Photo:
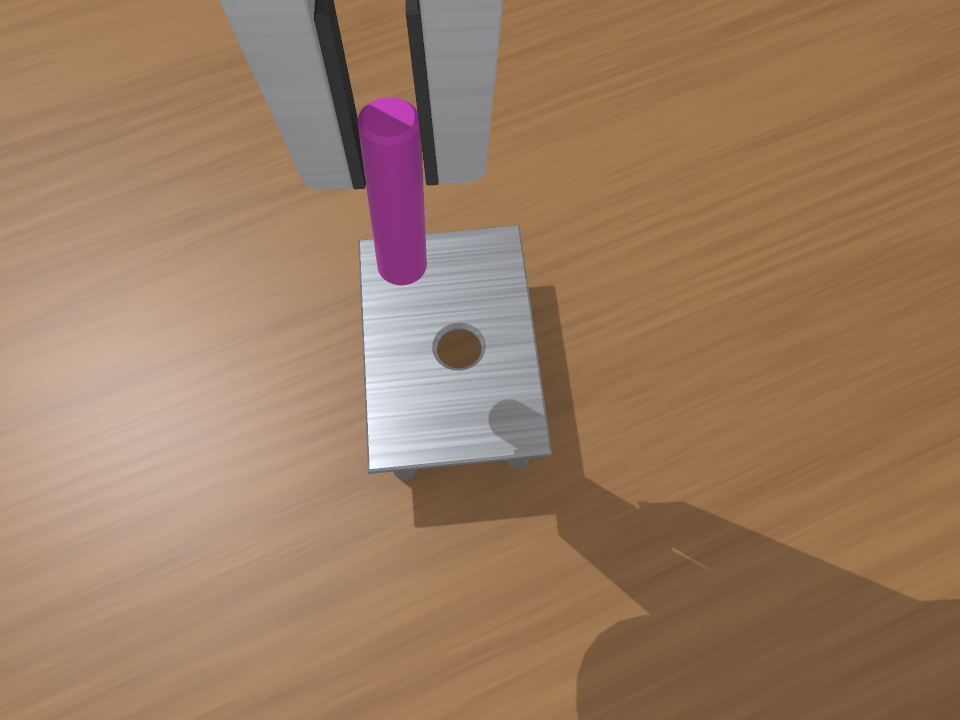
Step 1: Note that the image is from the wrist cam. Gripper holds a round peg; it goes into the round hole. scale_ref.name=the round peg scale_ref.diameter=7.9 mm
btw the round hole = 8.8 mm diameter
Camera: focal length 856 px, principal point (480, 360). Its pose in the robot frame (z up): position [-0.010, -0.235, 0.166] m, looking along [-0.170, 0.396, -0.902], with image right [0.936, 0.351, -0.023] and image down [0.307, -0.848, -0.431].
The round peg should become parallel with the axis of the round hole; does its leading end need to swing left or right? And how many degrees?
Right, 3 degrees
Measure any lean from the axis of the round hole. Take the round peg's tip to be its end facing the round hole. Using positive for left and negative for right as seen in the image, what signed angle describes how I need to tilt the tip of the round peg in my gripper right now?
-3°
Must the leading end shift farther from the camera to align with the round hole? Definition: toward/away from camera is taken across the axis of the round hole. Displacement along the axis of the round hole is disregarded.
Yes
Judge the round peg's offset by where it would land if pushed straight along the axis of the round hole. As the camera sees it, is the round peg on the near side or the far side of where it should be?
the near side
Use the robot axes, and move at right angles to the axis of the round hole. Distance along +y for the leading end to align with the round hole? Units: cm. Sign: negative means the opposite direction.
0.47
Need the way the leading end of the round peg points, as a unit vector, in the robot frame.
[-0.04, -0.04, -1.00]
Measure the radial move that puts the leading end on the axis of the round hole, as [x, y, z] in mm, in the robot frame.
[6.3, 4.7, 0.0]
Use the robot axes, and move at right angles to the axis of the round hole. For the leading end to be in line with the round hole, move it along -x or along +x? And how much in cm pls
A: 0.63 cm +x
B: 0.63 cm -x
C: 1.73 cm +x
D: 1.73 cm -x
A
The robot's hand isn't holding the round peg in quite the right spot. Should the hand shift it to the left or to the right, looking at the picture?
It should shift it to the right.
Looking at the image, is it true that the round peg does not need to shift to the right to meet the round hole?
No
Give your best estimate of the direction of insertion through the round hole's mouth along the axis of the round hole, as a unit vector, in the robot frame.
[0.00, 0.00, -1.00]
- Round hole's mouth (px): (459, 346)
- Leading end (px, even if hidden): (402, 266)
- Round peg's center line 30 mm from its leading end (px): (390, 138)
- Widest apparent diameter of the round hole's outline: 45 px
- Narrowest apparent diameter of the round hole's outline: 40 px
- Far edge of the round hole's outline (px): (455, 326)
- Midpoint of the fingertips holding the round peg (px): (396, 174)
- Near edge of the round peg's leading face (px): (404, 283)
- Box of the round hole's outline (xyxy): [436, 326, 481, 366]
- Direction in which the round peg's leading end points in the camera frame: [-0.03, 0.45, 0.89]
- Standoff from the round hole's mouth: 3.32 cm
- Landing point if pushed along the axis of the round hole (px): (420, 356)
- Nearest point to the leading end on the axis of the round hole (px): (449, 254)
